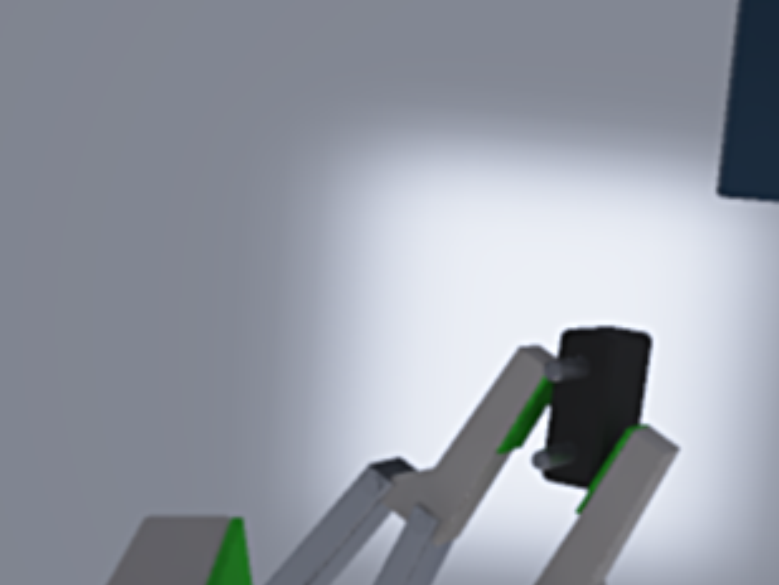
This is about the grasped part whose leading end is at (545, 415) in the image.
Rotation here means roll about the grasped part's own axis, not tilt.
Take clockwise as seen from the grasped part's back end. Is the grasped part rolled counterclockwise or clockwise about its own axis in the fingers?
clockwise
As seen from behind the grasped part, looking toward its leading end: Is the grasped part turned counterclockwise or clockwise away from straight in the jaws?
clockwise
